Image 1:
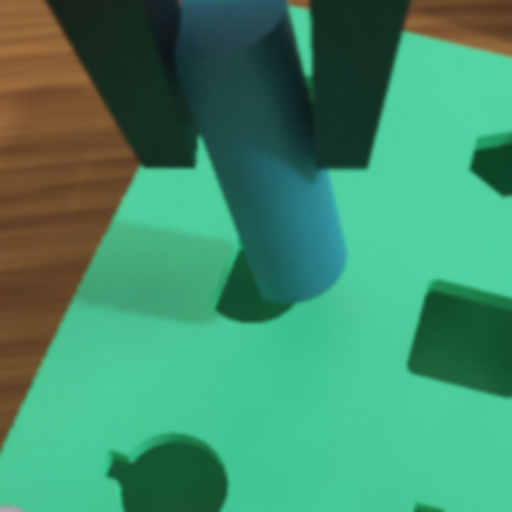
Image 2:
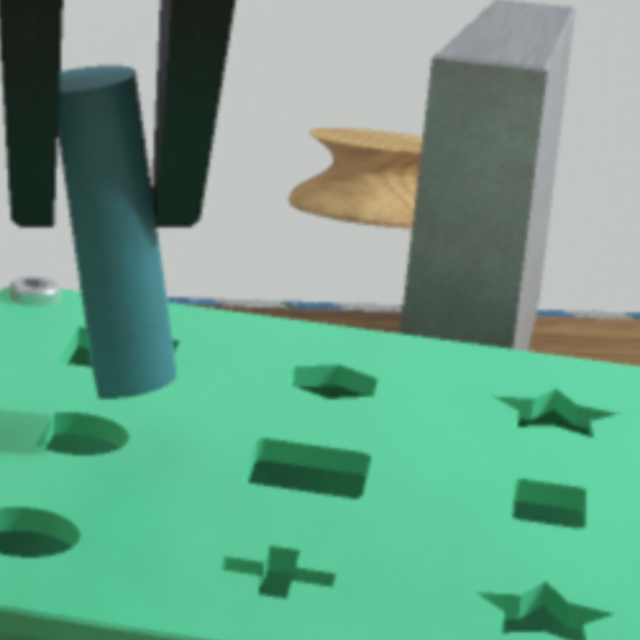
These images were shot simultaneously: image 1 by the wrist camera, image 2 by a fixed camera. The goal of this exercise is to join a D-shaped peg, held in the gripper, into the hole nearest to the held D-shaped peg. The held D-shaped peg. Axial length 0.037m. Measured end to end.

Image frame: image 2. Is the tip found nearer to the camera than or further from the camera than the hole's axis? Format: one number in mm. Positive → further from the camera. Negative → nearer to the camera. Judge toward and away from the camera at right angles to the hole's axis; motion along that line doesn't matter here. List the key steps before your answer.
Image 2: tip at (124, 380), hole at (75, 433)
Image 1: tip at (294, 258), hole at (252, 278)
Let g be the gap along the axis, d the offset away from image 2's camera, and s the offset to the right in image 2
s ≈ 5.3 mm
In image 2 it looks 6.6 mm out along the axis: 0.92 g + 0.4 d = 6.6
In image 1 it looks 2.0 mm out along the axis: 0.52 g + 0.84 d - 0.17 s = 2.0
Solving: g = 7.8 mm, d = -1.4 mm
So: -1.4
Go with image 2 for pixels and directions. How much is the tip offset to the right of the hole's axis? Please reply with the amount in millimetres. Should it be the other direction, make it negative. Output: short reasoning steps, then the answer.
Tip at (124, 380), hole at (75, 433)
Gap along the axis ≈ 7.9 mm
Pushed straight in, it lands at (120, 441)
Its miss has a component of 44.9 px to the right
Scale that way ≈ 8.42 px/mm
Offset = 44.9 / 8.42 = 5.3 mm
So: 5.3
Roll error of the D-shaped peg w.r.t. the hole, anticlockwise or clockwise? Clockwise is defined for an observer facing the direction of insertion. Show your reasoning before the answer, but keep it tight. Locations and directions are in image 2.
Across its tip, its midline runs from (83, 386) to (165, 373)
Matched to the hole, that would run from (84, 382) to (165, 377)
So it's rolled about 16° anticlockwise
So: anticlockwise
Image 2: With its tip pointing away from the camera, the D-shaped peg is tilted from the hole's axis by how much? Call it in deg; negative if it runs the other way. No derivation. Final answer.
-3
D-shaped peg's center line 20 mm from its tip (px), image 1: (256, 140)
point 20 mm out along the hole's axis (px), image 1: (247, 180)
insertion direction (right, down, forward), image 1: [-0.04, 0.60, 0.80]
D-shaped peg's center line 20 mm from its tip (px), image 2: (101, 217)
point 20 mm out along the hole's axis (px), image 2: (87, 275)
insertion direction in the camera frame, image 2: [-0.06, 0.96, 0.28]
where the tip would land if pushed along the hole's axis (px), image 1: (293, 293)
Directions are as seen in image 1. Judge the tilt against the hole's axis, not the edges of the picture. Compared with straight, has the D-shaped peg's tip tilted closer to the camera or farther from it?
Closer to the camera.
